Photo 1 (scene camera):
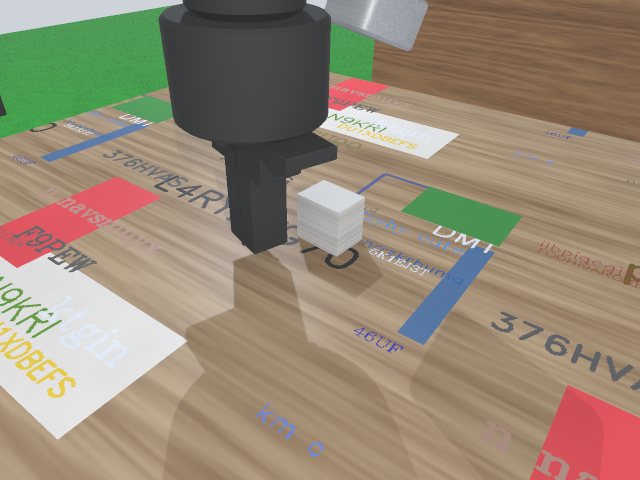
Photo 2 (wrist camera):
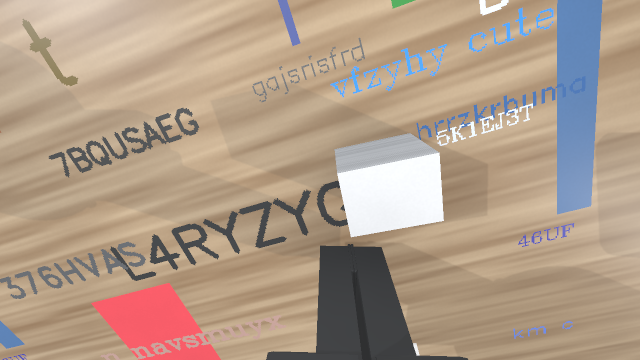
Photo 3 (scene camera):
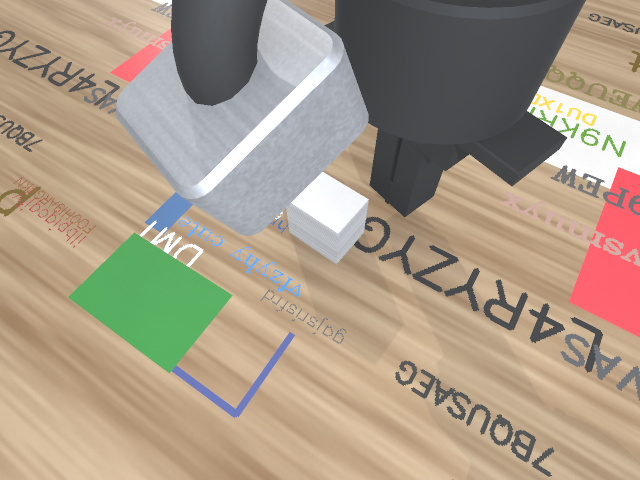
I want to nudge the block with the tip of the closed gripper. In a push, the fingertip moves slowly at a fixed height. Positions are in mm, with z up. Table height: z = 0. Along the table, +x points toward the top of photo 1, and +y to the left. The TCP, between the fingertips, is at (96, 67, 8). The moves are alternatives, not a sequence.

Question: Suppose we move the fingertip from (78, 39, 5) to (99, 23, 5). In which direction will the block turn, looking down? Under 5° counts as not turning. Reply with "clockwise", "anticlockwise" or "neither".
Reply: anticlockwise

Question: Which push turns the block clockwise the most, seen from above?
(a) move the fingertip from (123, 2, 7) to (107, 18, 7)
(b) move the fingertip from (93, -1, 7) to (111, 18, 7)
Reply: (a)

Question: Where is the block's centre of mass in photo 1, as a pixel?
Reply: (330, 217)
